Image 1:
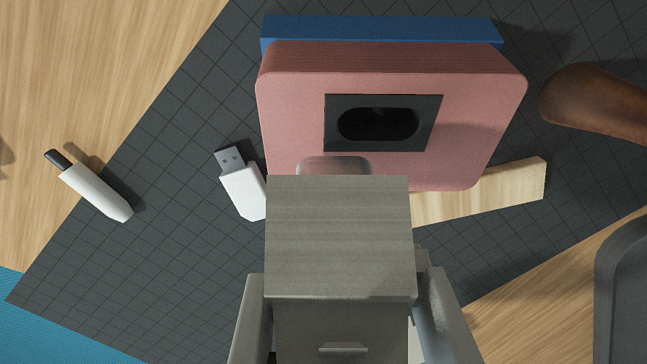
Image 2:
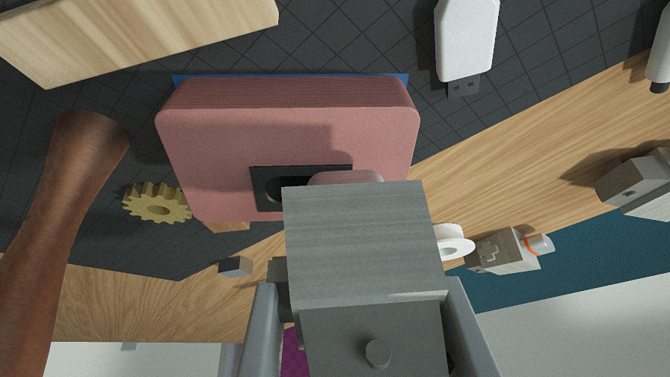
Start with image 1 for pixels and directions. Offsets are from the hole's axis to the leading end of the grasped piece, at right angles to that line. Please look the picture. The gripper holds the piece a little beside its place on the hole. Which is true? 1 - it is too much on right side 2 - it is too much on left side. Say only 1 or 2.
2
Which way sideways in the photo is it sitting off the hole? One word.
left
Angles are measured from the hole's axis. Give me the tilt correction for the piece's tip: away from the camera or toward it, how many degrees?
Away from the camera, 2°
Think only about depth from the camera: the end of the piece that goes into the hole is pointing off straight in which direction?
Toward the camera
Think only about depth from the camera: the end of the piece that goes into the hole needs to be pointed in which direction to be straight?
Away from the camera
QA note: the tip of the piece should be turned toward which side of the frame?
Left
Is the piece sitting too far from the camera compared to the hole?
Yes
